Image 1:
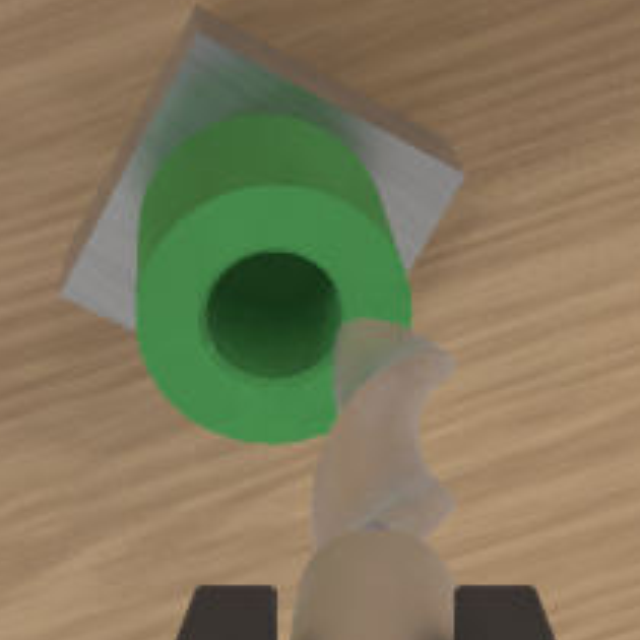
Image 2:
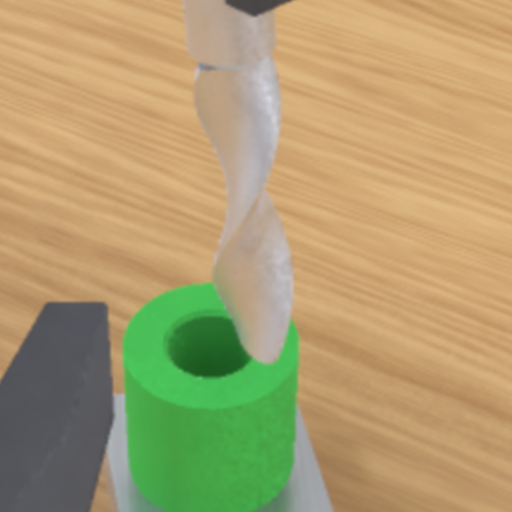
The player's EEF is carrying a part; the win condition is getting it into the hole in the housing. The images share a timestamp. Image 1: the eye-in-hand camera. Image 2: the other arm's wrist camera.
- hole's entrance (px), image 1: (274, 318)
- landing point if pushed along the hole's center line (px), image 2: (257, 382)
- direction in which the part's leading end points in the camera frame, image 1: [0.04, -0.41, 0.91]

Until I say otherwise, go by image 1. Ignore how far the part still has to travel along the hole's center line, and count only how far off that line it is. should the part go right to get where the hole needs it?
no

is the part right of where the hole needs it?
yes

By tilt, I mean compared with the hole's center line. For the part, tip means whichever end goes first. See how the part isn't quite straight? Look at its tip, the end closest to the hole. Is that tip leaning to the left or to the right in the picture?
Right

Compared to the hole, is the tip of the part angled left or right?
Right.
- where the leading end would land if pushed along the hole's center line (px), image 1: (385, 317)
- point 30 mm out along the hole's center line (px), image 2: (211, 192)
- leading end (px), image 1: (394, 350)
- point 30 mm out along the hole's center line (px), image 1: (294, 444)
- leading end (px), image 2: (258, 340)

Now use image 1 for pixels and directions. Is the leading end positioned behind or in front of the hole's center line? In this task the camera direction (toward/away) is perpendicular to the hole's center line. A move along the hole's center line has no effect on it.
behind

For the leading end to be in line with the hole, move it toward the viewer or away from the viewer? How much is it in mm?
2.4 mm toward
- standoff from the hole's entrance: 8.9 mm

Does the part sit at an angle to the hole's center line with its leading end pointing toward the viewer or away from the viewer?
away

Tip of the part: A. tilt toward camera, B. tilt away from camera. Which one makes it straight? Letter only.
A
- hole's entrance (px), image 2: (211, 342)
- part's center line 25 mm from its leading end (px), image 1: (386, 461)
